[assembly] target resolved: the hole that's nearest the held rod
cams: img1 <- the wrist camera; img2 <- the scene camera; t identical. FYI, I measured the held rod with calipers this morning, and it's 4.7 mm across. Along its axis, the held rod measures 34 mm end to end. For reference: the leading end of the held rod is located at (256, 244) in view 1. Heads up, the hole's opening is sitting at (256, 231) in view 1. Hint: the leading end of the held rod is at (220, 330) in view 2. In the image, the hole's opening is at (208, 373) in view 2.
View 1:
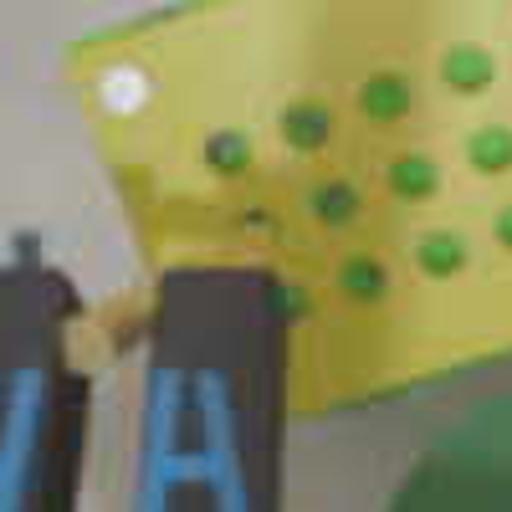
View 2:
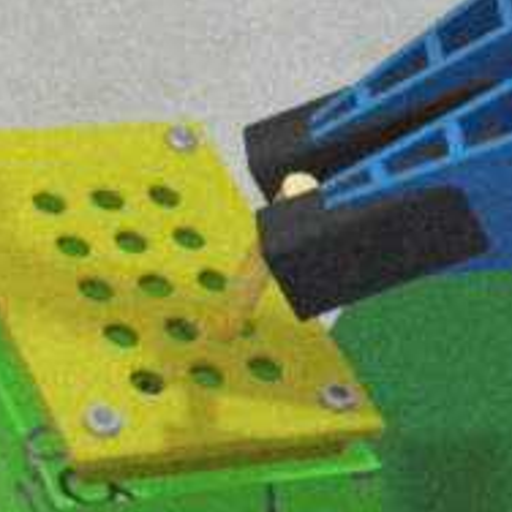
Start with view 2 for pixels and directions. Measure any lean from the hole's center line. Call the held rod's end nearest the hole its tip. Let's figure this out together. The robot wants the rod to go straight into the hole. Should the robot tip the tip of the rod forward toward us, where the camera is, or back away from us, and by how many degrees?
Forward toward us, 15 degrees.
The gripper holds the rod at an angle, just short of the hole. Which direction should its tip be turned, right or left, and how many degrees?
Right, 5 degrees
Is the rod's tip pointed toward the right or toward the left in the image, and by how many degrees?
Toward the left, 5°
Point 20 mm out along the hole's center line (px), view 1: (232, 279)
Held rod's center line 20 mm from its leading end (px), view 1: (169, 296)
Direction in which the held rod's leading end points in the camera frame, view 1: [0.28, -0.22, 0.93]
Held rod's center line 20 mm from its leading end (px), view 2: (266, 251)
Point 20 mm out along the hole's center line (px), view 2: (250, 263)
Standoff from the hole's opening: 7.2 mm
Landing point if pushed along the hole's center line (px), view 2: (205, 369)
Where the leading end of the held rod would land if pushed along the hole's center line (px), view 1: (263, 229)
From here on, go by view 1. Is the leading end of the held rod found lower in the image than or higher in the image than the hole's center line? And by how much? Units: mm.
0.3 mm higher
